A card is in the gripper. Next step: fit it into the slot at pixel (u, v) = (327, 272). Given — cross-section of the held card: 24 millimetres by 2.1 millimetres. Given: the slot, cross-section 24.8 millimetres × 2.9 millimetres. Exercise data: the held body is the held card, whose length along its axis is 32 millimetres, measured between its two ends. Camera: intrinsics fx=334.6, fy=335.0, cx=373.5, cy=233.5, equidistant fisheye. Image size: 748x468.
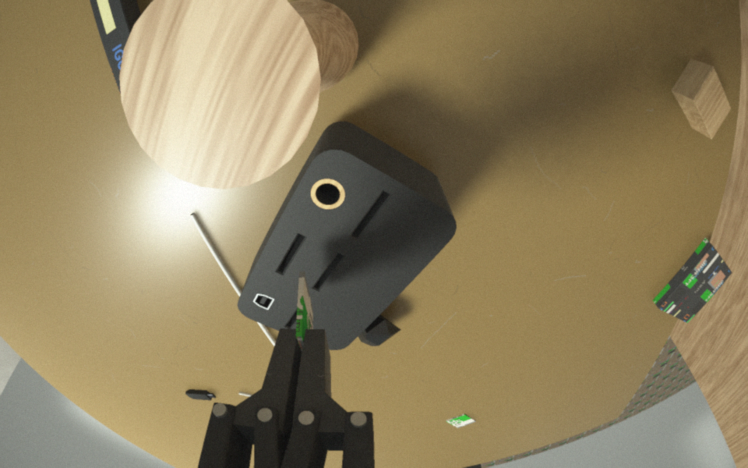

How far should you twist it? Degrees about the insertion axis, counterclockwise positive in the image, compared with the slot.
-33.9

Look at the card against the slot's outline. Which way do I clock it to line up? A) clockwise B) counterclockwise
A

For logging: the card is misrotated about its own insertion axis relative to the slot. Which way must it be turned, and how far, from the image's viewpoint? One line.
clockwise 33.9 degrees

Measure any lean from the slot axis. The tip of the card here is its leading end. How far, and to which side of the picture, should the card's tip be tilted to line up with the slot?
6.2° to the right

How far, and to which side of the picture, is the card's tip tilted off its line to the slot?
6.2° to the left

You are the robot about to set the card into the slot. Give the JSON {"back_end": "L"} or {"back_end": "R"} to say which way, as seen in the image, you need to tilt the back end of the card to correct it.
{"back_end": "L"}

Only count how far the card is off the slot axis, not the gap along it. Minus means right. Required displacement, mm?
-8.2 mm

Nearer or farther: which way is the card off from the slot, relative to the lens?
Farther
